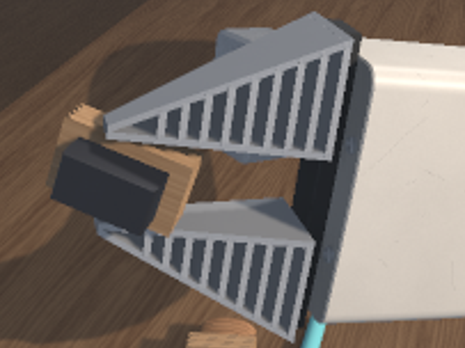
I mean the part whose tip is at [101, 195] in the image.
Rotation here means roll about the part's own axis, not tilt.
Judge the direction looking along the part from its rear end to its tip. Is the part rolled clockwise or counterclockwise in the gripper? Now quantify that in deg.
11.2° counterclockwise
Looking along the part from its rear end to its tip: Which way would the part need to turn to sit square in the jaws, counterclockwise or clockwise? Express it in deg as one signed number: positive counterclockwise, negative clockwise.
-11.2
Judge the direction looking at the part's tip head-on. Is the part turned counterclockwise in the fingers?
no
